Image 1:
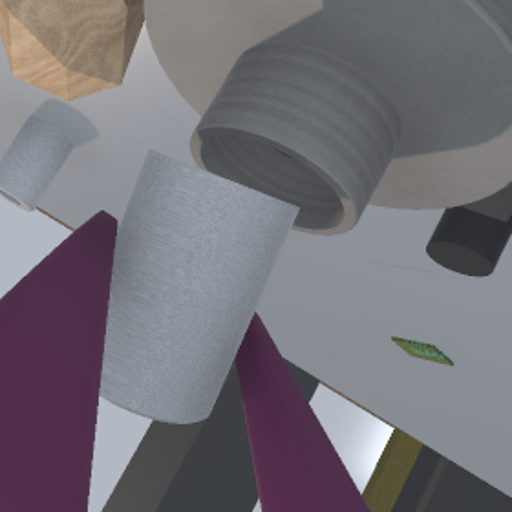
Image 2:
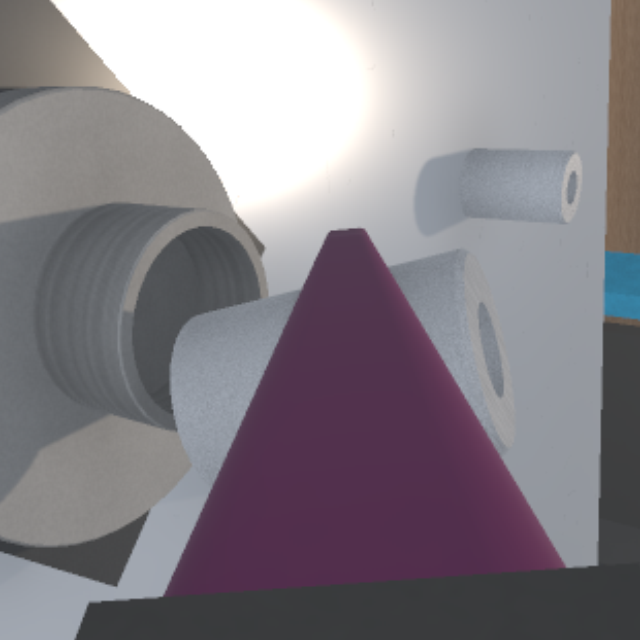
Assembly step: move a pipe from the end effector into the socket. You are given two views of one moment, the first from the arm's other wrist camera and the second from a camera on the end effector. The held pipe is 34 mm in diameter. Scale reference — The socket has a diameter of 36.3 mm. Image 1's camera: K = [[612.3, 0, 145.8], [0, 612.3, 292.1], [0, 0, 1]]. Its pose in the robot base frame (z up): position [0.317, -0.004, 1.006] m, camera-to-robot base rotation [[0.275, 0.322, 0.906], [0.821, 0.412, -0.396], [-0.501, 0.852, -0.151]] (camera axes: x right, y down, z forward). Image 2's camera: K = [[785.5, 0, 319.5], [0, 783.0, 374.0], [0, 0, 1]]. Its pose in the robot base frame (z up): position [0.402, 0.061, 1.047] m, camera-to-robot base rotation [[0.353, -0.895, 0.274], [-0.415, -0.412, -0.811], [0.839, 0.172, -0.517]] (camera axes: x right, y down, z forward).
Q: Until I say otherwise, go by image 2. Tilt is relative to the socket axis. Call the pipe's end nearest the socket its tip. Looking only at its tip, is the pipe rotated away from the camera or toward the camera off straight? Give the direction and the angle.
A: Toward the camera, 7.5°

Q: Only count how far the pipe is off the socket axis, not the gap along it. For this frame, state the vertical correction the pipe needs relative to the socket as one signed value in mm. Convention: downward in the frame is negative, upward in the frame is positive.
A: +14.0 mm

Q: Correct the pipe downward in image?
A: No

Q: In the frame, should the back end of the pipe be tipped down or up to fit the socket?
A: down

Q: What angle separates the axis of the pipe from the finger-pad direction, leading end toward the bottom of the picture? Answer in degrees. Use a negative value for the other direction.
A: +14.0
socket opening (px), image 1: (269, 185)
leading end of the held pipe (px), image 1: (223, 177)
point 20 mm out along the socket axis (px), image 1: (227, 259)
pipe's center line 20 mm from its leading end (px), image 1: (188, 265)
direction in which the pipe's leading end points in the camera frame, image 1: [0.36, -0.91, -0.22]
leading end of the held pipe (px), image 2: (223, 404)
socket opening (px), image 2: (203, 323)
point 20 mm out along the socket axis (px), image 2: (290, 339)
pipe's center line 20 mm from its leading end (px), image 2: (321, 384)
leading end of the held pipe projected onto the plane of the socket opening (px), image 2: (191, 396)
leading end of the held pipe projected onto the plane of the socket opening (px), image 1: (241, 147)

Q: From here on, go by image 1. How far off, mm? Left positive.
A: 9.5 mm

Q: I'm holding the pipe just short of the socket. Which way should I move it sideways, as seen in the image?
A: Right.

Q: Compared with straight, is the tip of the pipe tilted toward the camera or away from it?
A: The tip is tilted 21.7° toward the camera.

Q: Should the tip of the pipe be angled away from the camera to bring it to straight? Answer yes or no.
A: yes
